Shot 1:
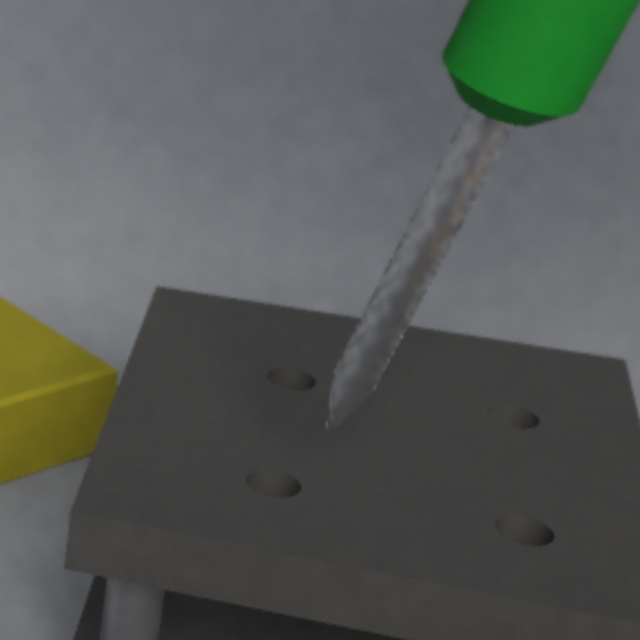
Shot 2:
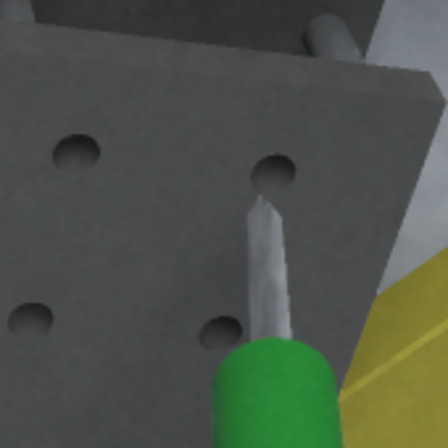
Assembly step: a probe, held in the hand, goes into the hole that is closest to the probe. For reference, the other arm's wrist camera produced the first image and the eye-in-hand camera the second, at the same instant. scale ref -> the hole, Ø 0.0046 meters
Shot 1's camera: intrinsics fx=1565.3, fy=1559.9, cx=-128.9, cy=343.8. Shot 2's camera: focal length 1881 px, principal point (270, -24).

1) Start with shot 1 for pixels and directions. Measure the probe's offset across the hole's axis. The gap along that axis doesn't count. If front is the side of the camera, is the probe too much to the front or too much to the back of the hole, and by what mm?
Too much to the front, 2 mm.
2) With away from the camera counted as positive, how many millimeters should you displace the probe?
2 mm
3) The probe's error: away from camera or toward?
Toward the camera.
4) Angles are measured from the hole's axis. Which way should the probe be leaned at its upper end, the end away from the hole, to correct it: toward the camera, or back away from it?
Back away from it
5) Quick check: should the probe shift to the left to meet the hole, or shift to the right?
It should shift to the left.
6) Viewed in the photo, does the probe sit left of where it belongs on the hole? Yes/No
No
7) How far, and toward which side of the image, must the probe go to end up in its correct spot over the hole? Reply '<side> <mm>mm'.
left 3mm
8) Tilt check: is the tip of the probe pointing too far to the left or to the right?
left
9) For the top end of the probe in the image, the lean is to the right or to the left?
right
